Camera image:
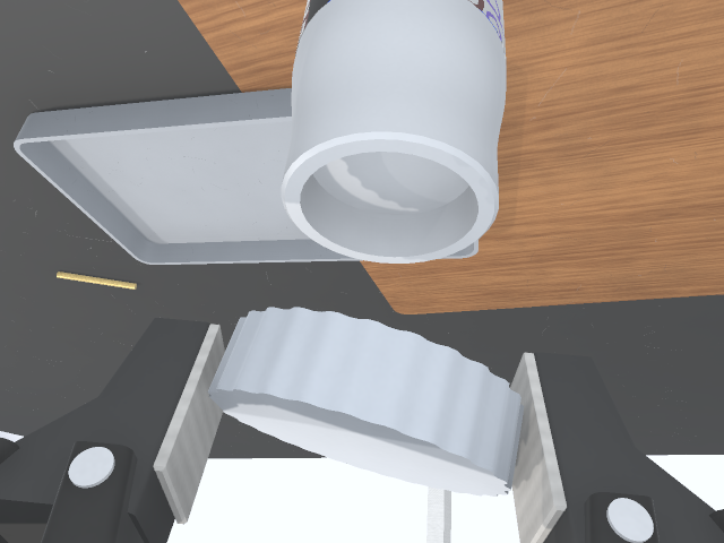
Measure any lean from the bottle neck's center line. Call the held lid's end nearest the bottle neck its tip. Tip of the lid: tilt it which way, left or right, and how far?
11.5° to the left
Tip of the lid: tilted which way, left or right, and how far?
11.5° to the right
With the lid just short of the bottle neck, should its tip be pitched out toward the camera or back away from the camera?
Back away from the camera
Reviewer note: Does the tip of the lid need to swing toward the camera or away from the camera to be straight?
The tip needs to swing 1.6° away from the camera.
